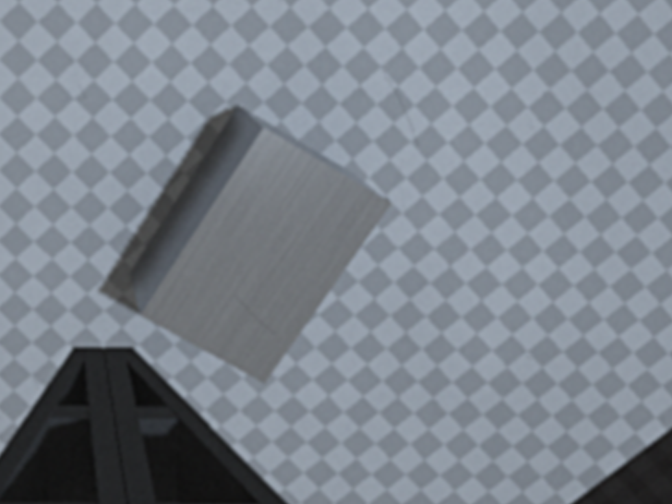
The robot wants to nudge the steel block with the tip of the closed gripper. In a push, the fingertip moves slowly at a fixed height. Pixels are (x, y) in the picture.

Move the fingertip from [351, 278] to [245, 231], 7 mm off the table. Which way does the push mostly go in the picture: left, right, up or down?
left

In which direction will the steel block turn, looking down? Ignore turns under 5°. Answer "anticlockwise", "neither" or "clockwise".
neither
